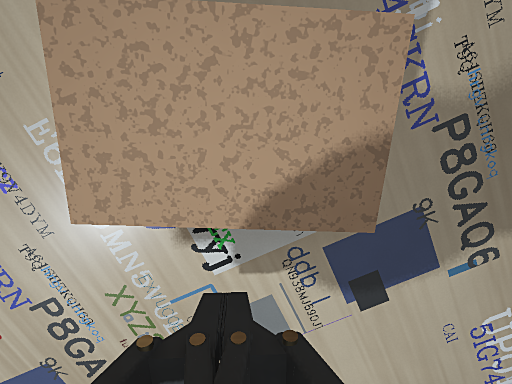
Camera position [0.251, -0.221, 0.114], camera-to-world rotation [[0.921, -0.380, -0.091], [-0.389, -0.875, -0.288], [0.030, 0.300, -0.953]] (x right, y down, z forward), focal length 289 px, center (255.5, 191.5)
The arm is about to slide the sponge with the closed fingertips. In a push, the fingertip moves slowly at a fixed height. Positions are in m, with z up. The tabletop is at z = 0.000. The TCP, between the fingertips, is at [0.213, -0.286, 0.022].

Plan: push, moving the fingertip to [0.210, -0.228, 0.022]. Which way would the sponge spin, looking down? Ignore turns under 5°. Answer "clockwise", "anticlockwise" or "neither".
clockwise
